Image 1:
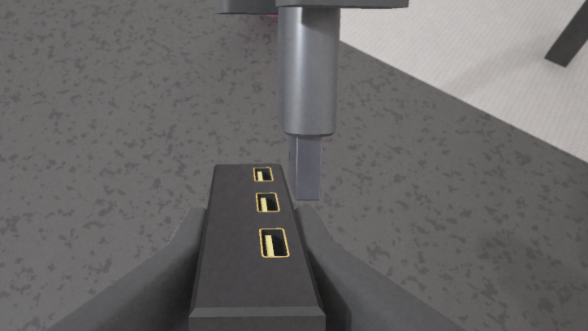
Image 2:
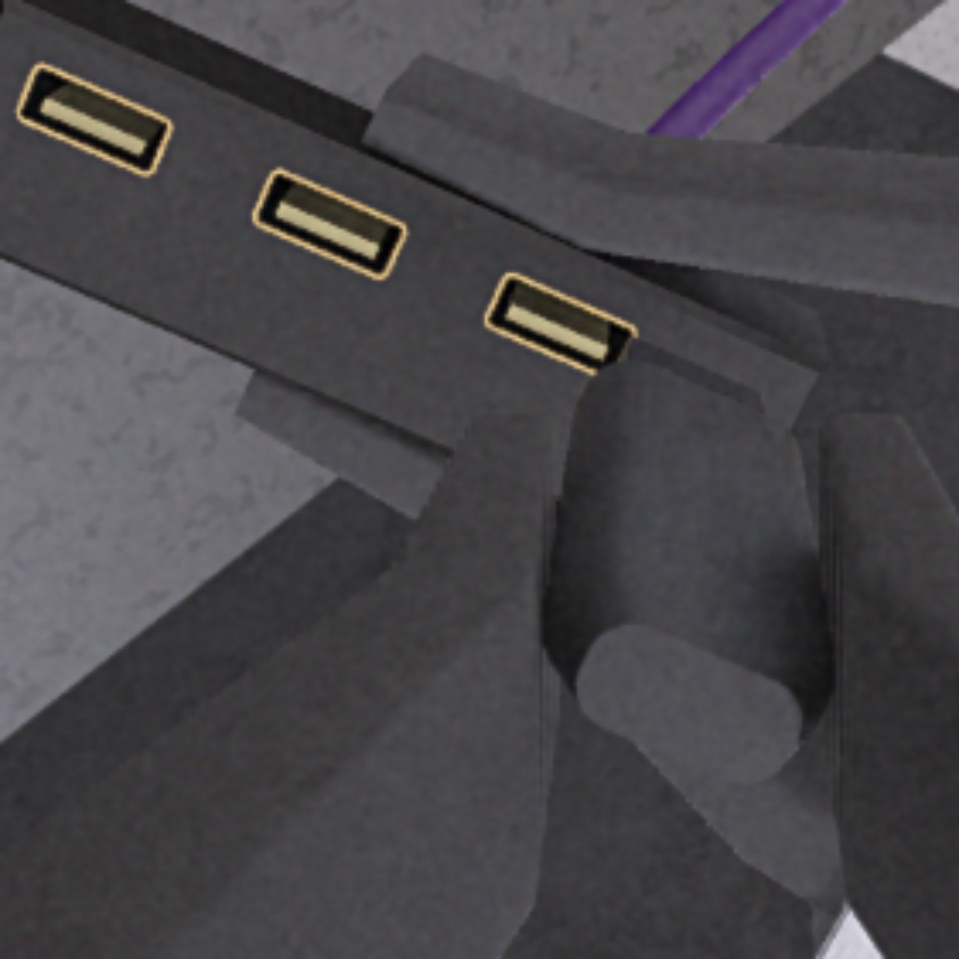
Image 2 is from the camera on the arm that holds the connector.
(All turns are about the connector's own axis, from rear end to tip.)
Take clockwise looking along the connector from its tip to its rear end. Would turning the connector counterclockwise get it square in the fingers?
No

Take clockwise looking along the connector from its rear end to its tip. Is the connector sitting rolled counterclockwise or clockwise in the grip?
Clockwise
